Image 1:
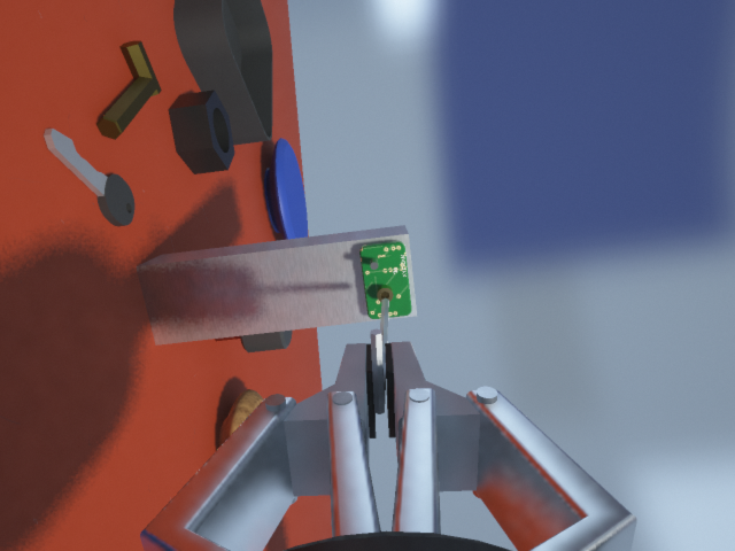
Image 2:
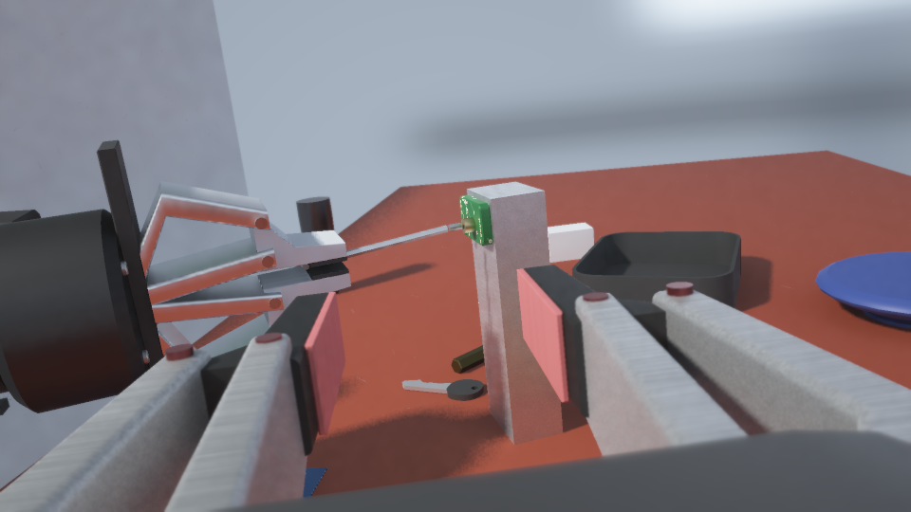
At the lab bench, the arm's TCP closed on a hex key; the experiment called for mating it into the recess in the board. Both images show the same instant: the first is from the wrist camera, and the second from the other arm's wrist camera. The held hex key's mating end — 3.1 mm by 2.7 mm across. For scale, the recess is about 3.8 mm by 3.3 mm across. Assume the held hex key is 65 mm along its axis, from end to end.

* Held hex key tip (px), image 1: (385, 301)
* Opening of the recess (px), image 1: (385, 295)
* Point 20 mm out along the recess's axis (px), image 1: (386, 311)
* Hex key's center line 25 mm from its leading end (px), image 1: (383, 333)
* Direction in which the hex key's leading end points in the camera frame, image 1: [0.06, -0.38, 0.92]
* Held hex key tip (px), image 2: (447, 228)
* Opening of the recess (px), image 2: (463, 225)
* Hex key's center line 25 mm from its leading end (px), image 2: (393, 242)
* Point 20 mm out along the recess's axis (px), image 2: (419, 233)
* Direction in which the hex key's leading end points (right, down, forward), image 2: [0.91, -0.25, 0.34]
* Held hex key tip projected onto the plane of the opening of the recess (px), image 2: (463, 225)
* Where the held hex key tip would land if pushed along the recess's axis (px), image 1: (385, 295)
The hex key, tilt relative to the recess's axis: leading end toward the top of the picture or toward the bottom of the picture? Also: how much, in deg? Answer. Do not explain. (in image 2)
5° up
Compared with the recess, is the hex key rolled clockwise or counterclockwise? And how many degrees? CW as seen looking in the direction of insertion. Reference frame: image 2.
Can't tell exactly from this view: probably between 29° clockwise and 7° counterclockwise. A closer look or another angle would help.
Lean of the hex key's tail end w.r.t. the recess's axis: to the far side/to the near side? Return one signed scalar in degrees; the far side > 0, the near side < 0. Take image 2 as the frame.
-7
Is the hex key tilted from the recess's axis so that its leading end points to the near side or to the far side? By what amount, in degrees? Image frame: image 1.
8° to the near side
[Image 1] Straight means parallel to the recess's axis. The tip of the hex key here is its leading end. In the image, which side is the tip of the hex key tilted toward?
Right
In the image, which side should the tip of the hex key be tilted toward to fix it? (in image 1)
Left
